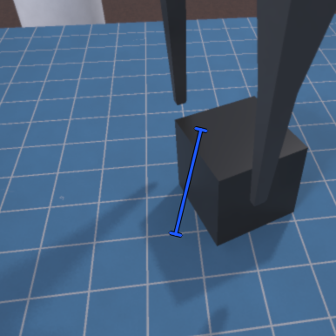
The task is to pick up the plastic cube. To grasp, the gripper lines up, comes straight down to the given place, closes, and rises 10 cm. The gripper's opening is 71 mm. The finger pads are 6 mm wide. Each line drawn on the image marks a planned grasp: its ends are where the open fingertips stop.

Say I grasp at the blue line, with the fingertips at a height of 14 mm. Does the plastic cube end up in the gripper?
No.
